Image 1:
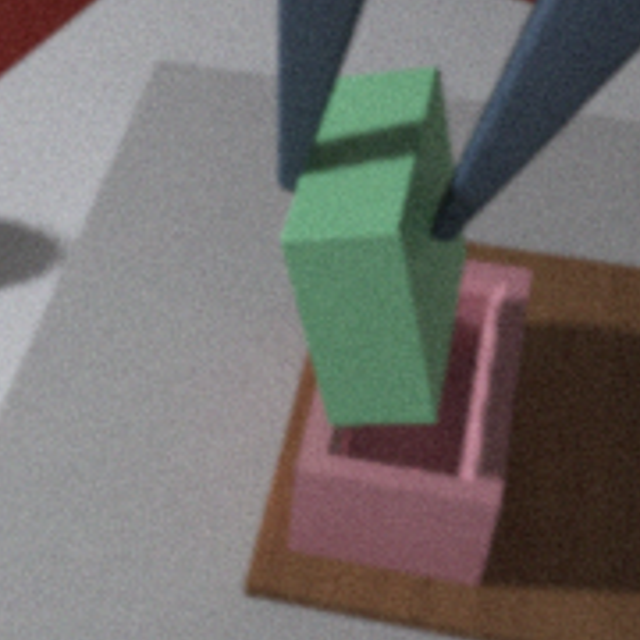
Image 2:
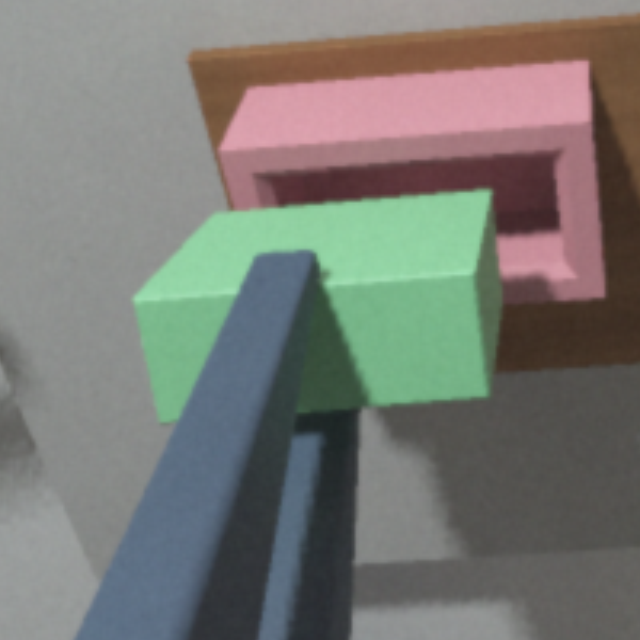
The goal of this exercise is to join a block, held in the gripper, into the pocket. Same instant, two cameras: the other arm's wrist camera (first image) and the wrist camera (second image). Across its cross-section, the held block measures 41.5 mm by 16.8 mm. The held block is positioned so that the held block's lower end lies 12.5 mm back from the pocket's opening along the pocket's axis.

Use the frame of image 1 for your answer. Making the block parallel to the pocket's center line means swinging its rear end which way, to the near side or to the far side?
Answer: Near side
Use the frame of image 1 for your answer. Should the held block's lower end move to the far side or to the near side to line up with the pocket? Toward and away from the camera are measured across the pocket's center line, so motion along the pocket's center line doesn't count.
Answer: Far side
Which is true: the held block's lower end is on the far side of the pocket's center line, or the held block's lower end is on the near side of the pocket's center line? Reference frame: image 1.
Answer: Near side
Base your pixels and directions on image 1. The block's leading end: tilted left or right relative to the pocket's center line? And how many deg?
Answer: Right, 15 degrees
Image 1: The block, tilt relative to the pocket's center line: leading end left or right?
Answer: Right
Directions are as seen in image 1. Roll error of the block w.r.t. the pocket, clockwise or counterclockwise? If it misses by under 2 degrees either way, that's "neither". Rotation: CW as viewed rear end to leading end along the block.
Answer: neither
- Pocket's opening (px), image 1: [420, 363]
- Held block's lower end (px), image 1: [401, 336]
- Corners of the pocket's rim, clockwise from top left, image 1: [382, 270], [493, 287], [464, 470], [340, 448]
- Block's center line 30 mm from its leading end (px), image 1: [370, 186]
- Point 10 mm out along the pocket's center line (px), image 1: [428, 322]
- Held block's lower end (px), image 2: [360, 254]
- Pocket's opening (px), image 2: [419, 227]
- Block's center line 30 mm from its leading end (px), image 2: [323, 329]
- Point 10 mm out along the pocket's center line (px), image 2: [413, 262]
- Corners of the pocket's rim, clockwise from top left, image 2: [267, 183], [553, 161], [564, 269], [294, 288]
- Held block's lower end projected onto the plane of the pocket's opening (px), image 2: [371, 210]
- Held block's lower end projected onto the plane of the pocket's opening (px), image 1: [392, 389]
